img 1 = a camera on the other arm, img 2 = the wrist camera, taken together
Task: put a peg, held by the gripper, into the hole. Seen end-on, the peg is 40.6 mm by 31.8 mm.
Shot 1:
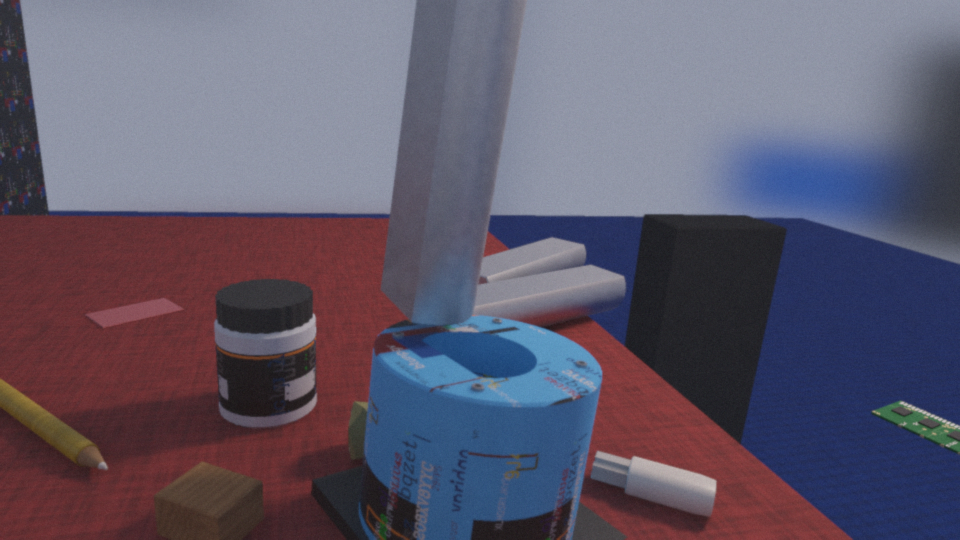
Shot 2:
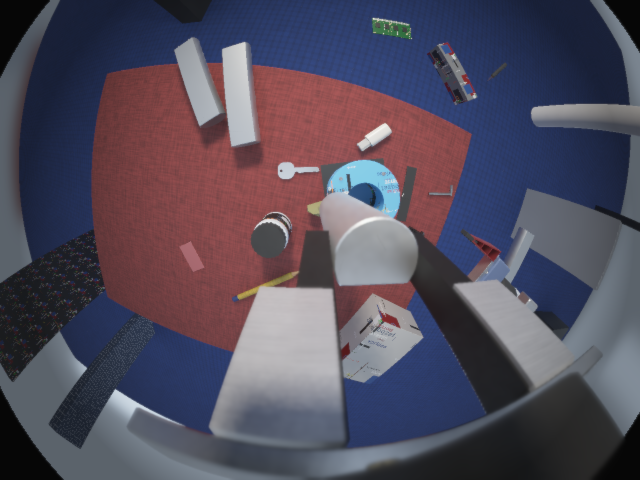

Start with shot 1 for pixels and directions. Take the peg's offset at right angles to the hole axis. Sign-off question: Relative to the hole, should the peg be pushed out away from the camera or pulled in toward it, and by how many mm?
In toward the camera, 22.2 mm

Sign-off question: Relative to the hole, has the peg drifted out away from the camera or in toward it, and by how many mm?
Out away from the camera, 22.2 mm

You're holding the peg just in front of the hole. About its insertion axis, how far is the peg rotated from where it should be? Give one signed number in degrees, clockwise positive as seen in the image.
+9.6°

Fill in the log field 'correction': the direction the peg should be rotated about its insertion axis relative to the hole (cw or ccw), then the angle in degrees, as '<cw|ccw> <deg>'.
ccw 9.6

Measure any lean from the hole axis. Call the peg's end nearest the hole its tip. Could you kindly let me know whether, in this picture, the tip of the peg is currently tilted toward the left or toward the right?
The tip is tilted toward the left.

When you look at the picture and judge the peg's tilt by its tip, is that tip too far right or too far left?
The tip is too far left.

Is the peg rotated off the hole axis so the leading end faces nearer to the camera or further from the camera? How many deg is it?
2.7 degrees further

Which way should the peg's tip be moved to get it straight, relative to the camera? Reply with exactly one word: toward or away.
toward

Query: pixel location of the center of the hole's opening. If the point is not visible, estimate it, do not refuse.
(477, 352)

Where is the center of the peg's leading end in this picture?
(422, 306)

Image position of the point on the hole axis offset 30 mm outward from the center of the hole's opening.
(488, 273)

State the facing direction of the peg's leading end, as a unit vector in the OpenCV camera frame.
[-0.16, 0.95, 0.28]

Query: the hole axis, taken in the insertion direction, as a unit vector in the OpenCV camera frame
[-0.13, 0.96, 0.24]

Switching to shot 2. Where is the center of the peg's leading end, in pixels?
(338, 210)

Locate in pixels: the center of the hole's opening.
(365, 202)

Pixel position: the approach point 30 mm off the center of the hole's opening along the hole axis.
(370, 205)

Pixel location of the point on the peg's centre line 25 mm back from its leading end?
(341, 214)

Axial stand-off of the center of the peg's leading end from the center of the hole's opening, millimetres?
8.0 mm

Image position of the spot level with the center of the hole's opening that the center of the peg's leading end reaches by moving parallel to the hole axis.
(337, 209)

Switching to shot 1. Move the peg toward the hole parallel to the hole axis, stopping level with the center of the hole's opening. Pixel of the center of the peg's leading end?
(420, 325)

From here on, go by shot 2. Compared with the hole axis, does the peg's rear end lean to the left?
No

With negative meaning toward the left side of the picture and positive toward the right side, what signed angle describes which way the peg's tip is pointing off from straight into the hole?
-3.3°
